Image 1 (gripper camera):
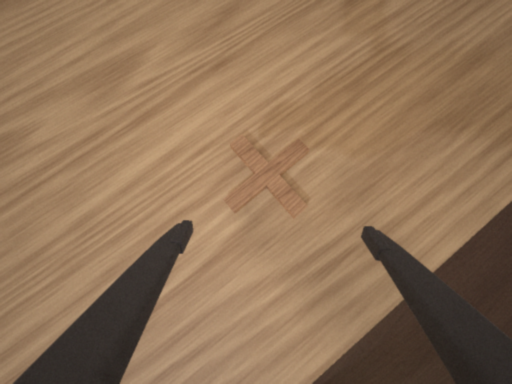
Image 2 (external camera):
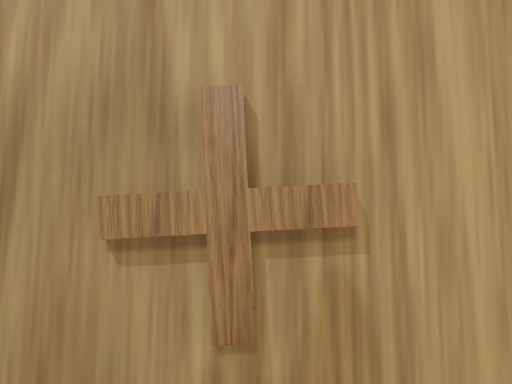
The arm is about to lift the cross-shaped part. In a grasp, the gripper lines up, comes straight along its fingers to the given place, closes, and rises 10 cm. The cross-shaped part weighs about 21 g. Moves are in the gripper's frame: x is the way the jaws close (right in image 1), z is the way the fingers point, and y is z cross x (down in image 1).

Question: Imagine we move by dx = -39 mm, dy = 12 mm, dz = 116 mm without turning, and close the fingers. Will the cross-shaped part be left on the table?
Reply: Yes

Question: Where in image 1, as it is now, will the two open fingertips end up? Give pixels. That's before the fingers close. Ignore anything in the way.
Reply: (188, 169) and (275, 172)

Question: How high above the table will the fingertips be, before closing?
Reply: 6 mm

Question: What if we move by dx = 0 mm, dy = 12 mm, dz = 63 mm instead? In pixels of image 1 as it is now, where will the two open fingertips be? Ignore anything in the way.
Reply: (216, 193) and (327, 197)

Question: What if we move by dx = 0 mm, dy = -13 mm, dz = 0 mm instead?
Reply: (190, 204) and (367, 210)
